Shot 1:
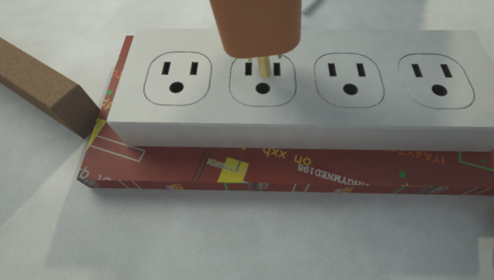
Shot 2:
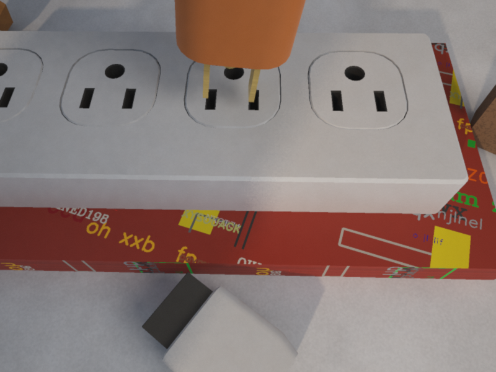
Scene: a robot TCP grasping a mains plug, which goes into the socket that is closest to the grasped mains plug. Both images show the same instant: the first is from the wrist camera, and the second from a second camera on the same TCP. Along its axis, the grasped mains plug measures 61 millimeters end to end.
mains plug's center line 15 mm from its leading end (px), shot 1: (261, 35)
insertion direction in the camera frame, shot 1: [0.01, 0.48, 0.88]
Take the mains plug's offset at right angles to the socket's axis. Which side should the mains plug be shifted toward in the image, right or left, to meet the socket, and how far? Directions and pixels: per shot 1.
Left, 0.7 mm
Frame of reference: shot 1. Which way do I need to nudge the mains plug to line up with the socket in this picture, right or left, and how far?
Left, 0.7 mm
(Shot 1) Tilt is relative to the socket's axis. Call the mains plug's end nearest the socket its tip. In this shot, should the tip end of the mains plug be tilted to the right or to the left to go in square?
It should be tilted to the left.
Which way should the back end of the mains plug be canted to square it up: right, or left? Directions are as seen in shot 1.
It should be canted right.
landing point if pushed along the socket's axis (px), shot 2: (230, 92)
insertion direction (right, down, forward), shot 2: [0.01, 0.48, 0.88]
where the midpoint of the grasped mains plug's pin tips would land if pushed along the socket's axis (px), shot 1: (264, 73)
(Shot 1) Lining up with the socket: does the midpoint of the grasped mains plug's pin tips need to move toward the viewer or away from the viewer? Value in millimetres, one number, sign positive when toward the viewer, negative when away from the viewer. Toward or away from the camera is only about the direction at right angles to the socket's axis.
2.4
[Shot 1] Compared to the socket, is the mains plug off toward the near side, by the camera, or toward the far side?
Toward the far side, 2.4 mm.
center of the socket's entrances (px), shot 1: (262, 77)
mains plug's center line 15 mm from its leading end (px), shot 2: (233, 36)
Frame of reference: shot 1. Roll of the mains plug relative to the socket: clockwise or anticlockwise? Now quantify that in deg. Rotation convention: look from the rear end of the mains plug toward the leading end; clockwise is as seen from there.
1° anticlockwise
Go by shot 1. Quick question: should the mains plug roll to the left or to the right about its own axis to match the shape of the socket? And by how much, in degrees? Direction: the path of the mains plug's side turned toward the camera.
1° left
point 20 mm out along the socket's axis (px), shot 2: (229, 32)
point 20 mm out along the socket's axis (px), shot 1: (264, 41)
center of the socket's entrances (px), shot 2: (233, 86)
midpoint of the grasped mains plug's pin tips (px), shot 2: (228, 78)
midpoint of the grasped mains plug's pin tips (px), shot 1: (265, 64)
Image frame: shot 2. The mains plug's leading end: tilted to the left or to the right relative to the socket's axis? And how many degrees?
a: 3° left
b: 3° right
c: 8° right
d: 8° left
d
